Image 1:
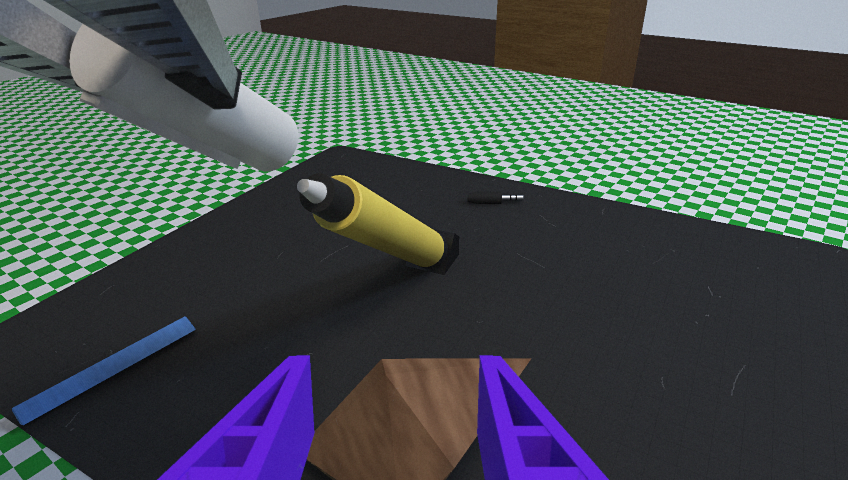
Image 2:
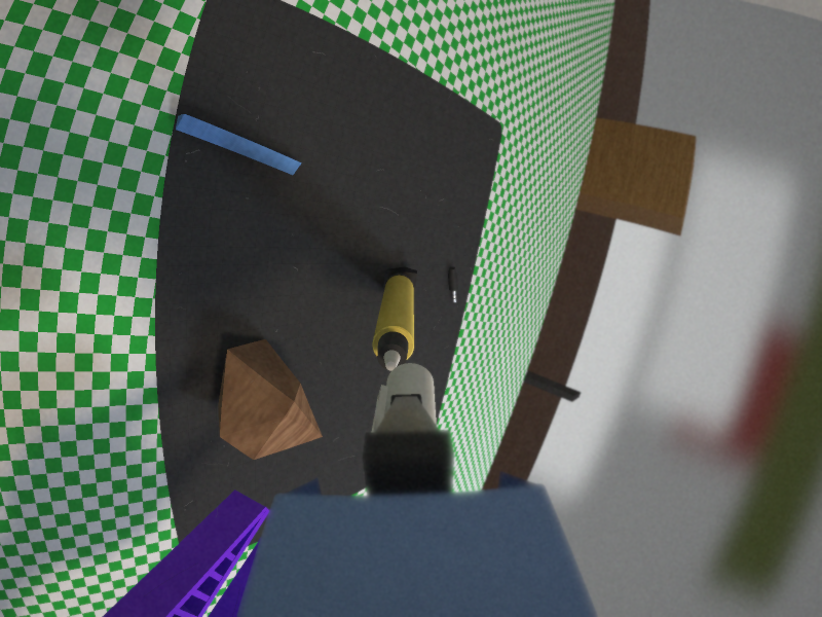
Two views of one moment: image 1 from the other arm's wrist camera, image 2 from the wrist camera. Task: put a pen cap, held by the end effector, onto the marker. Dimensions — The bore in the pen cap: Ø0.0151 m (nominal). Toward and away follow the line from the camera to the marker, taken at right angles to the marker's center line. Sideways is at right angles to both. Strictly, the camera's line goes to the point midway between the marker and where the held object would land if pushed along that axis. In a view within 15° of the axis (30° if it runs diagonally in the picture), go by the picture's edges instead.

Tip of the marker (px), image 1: [303, 185]
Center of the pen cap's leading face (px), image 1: [271, 141]
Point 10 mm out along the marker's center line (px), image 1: [285, 176]
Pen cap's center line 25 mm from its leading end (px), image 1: [211, 107]
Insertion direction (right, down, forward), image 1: [0.33, 0.17, 0.93]
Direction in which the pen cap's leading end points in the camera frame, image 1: [0.34, 0.15, 0.93]
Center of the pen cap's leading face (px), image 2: [410, 383]
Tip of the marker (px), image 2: [391, 366]
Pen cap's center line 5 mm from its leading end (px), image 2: [410, 390]
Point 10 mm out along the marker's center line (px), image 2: [389, 377]
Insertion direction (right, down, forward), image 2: [0.00, -0.32, 0.95]
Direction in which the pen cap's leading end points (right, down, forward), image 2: [0.02, -0.32, 0.95]
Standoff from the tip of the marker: 17.3 mm
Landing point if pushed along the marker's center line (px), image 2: [410, 363]
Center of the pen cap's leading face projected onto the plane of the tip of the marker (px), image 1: [303, 160]
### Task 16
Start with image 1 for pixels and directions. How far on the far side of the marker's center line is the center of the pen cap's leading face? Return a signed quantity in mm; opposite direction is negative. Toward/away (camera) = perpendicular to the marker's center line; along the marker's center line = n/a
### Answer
4.3
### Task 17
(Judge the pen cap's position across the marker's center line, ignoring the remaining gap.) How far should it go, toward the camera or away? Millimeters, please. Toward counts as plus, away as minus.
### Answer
+4.3 mm
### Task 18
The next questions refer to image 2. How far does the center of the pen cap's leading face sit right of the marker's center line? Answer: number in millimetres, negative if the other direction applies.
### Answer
8.1
